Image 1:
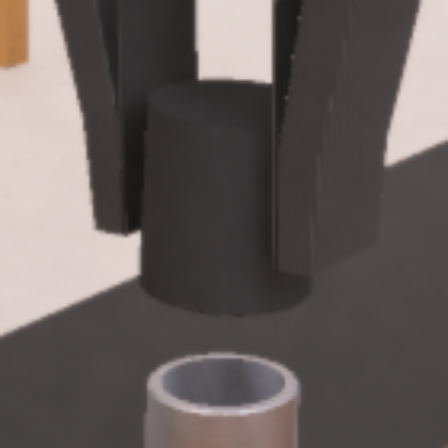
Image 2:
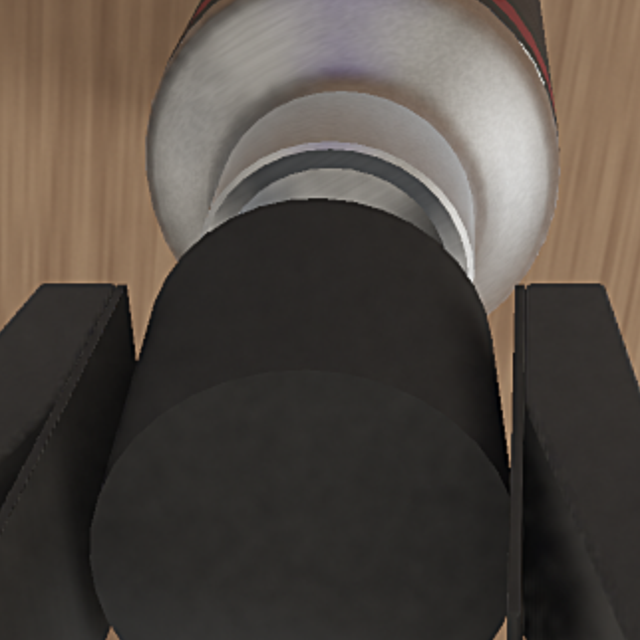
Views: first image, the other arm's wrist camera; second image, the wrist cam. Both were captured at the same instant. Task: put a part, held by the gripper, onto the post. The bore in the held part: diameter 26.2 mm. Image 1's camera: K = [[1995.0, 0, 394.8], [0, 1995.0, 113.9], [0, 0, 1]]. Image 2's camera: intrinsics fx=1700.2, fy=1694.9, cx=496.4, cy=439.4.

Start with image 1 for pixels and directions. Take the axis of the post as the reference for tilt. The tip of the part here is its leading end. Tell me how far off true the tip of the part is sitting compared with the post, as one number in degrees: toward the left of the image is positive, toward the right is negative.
3°

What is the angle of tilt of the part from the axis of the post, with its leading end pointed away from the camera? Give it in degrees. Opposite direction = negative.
1

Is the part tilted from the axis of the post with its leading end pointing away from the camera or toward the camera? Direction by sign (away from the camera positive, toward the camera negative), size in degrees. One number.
1

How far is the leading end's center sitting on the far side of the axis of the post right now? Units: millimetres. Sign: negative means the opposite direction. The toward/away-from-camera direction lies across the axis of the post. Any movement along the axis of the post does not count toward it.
0
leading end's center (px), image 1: (225, 283)
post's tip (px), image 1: (223, 381)
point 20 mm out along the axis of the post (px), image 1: (225, 268)
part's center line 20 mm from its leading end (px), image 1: (233, 169)
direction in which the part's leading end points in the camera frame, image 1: [-0.09, 0.96, 0.28]
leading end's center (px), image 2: (320, 359)
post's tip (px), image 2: (335, 275)
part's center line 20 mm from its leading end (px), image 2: (312, 478)
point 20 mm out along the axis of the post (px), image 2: (318, 373)
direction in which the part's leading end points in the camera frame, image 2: [-0.06, -0.48, 0.88]
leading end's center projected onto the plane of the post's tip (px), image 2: (335, 275)
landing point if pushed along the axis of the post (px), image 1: (223, 381)
